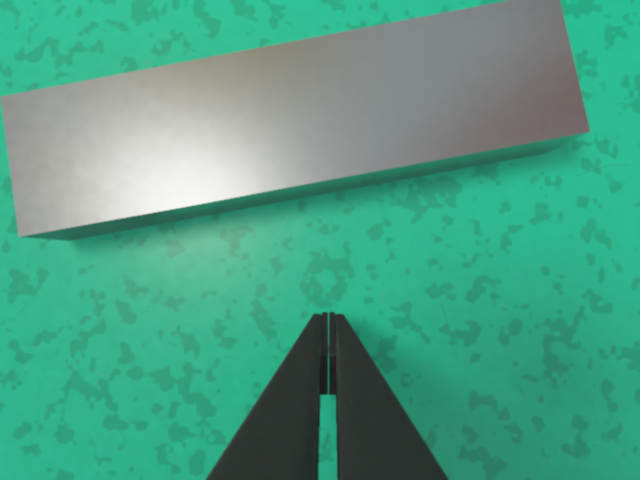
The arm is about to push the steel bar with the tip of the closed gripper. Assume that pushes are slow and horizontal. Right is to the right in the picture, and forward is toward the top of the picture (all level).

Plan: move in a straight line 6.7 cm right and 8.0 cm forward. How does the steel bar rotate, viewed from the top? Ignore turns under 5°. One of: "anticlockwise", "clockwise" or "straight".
anticlockwise

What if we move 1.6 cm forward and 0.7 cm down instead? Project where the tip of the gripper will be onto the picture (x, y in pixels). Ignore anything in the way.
(328, 274)

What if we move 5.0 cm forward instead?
(328, 158)

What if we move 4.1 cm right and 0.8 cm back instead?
(475, 360)
